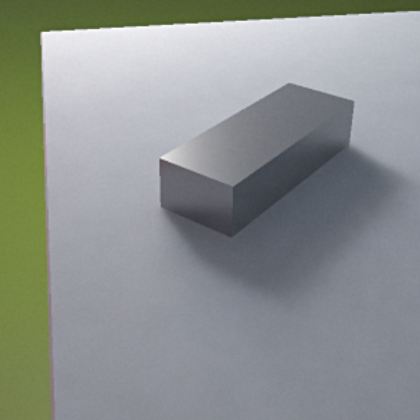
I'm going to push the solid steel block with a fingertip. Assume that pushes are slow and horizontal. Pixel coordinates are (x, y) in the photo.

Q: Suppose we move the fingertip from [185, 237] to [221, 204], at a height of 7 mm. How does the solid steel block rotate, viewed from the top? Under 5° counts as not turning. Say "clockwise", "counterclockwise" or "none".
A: none
